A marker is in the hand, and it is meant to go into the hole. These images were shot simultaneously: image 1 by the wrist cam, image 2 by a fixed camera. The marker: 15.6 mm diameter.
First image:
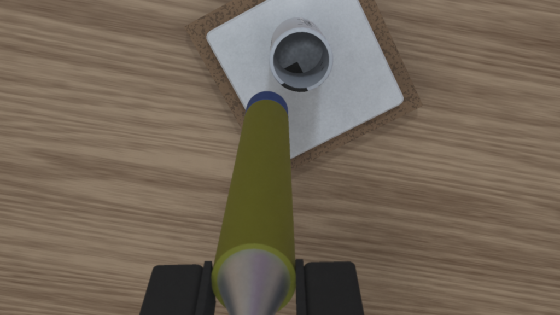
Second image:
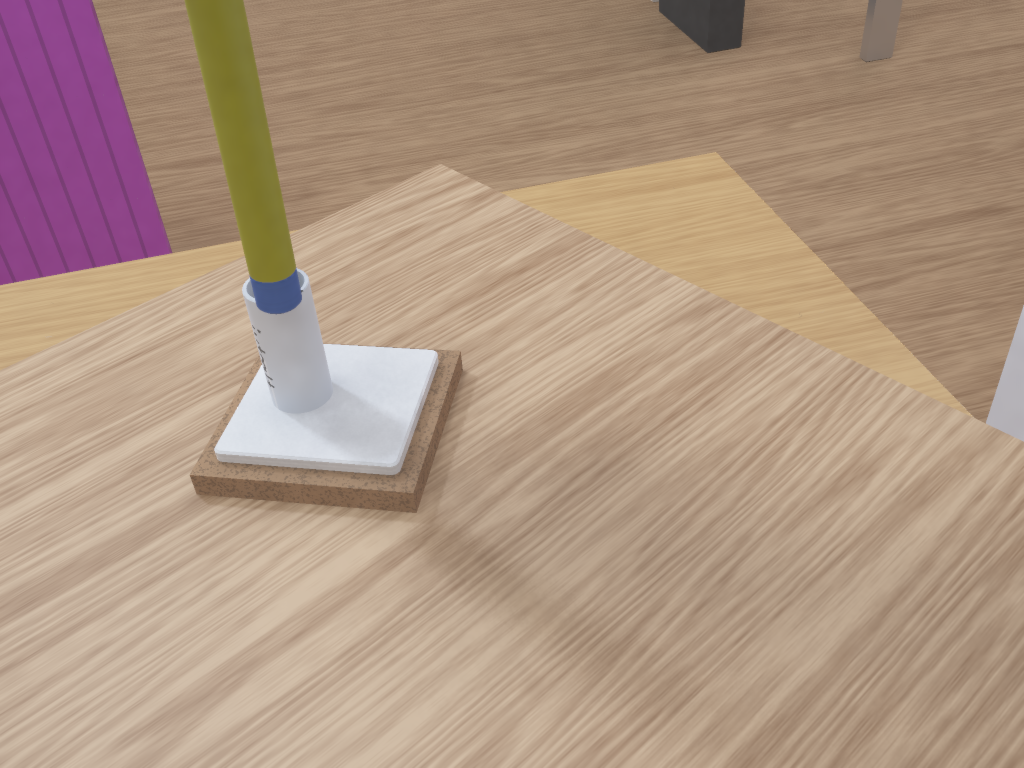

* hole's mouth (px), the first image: (301, 60)
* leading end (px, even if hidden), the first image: (267, 110)
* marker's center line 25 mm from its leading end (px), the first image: (265, 130)
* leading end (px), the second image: (279, 302)
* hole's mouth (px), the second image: (275, 283)
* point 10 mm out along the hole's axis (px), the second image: (269, 260)
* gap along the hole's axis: 6 mm
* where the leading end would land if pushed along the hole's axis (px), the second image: (283, 316)
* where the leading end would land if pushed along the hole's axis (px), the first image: (267, 107)
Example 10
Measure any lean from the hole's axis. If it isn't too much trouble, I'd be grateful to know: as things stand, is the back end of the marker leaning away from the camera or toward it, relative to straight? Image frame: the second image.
Toward
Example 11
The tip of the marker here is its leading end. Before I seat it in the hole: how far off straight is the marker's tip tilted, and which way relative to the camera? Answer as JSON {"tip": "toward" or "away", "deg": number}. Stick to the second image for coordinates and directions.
{"tip": "away", "deg": 2}
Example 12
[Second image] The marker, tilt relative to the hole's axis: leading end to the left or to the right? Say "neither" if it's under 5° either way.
neither
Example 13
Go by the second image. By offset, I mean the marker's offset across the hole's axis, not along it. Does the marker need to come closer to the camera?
No.
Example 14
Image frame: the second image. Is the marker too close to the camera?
Yes.
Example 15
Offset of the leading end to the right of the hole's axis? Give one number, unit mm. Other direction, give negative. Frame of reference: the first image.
-13
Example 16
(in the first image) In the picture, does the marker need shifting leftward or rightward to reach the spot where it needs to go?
It needs shifting rightward.
